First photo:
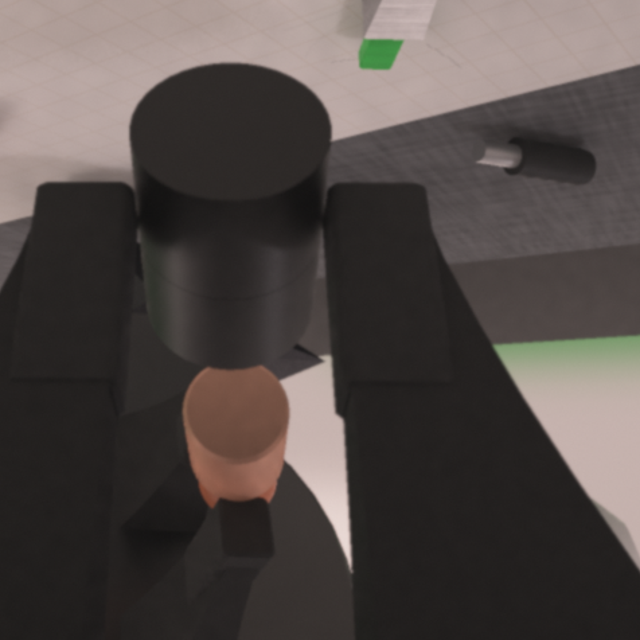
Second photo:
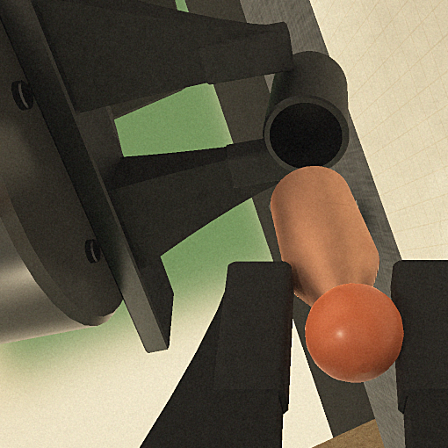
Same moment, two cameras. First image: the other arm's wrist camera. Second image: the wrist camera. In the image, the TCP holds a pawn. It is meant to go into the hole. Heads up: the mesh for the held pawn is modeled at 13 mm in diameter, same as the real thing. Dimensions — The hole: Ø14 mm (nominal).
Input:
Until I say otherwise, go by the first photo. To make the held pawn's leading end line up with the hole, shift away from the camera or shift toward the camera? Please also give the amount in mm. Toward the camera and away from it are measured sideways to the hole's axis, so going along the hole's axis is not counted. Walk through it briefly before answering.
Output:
The first photo: leading end at x=236, y=408, hole at x=229, y=300
The second photo: leading end at x=310, y=201, hole at x=305, y=137
Let g be the gap along the axis, d the offset away from the first photo's camera, and s the offset to the right in the first photo
s ≈ 0.8 mm
In the first photo it looks 13.0 mm out along the axis: 0.59 g - 0.81 d + 0.01 s = 13.0
In the second photo it looks 1.6 mm across the axis (right is positive): 0.97 d - 0.22 s = 1.6
Solving: g = 24.5 mm, d = 1.8 mm
Answer: Toward, 1.8 mm
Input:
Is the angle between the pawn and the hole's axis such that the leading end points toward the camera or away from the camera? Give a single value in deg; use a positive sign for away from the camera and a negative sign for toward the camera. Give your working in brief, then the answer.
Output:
Leading end at x=236, y=408
30 mm back along its center line: x=237, y=475
If it were straight, that would be at x=234, y=516
The difference has a component of 39.9 px away from the camera
At about 6.62 px/mm, that's 39.9 / 6.62 = 6.0 mm
Its tail end leans asin(6.0 / 30) = 12° that way, so its leading end points toward the camera
Answer: -12
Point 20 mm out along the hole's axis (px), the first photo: x=229, y=403
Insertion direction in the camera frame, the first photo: [-0.02, -0.71, -0.70]
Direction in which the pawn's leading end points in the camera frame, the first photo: [-0.04, -0.55, -0.83]
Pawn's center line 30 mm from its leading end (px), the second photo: x=352, y=326
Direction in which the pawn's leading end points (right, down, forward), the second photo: [-0.18, -0.57, 0.80]
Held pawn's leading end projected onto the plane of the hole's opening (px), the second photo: x=314, y=132
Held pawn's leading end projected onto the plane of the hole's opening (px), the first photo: x=237, y=285
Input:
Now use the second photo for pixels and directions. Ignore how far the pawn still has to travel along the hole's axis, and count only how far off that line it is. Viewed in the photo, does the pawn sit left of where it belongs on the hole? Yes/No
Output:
No
